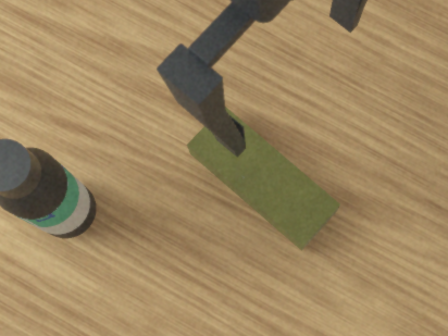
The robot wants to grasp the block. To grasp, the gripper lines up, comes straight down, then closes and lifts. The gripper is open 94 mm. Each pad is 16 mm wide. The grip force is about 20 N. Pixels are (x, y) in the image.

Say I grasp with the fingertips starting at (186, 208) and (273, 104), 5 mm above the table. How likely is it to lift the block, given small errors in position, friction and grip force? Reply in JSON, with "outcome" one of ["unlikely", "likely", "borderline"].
{"outcome": "likely"}
